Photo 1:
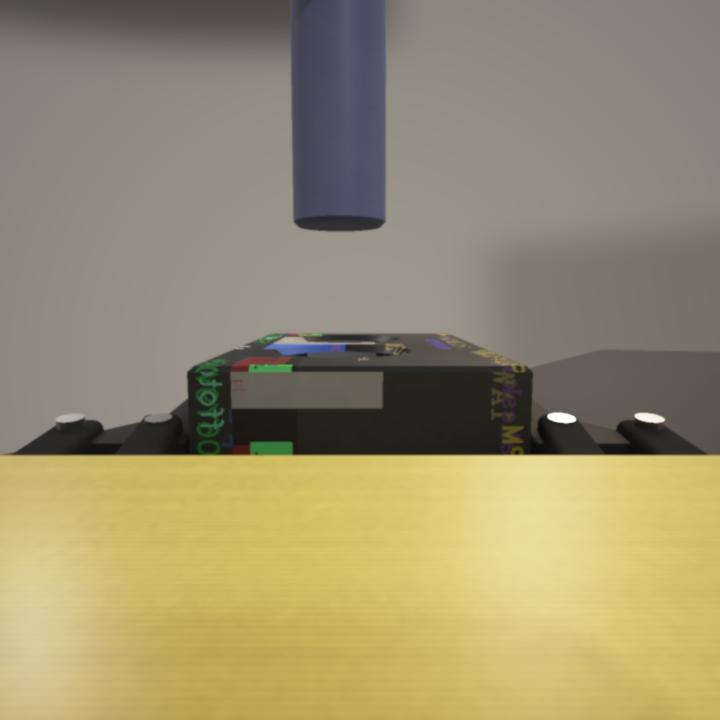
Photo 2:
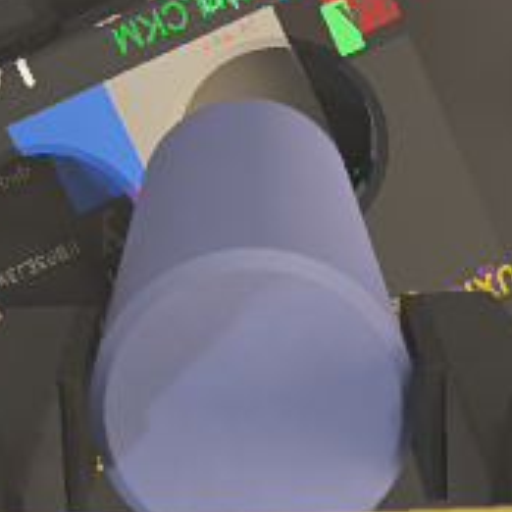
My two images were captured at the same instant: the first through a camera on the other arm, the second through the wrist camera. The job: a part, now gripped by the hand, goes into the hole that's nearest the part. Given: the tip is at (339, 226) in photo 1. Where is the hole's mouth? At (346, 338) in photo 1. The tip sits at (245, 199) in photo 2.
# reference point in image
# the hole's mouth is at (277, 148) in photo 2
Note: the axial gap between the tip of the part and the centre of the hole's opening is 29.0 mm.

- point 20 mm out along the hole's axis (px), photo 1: (346, 263)
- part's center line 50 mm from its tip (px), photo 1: (338, 19)
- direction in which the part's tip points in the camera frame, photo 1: [0.00, 0.99, 0.11]
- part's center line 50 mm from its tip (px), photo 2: (250, 329)
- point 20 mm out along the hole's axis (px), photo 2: (282, 179)
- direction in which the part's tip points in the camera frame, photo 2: [0.01, -0.23, 0.97]
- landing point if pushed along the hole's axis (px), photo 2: (243, 150)
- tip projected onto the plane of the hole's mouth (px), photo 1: (340, 339)
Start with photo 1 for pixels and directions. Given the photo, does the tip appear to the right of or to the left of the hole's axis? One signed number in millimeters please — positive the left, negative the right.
1.6
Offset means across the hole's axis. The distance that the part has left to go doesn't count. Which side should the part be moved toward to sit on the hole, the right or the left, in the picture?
right
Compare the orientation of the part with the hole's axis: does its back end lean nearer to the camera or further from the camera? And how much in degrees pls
0°
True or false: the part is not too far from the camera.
True
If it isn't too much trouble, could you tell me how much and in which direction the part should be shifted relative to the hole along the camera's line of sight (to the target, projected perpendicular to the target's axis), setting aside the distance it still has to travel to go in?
4.1 mm away from the camera
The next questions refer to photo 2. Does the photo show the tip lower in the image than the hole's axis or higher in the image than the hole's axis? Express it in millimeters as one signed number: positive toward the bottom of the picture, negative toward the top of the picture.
0.4
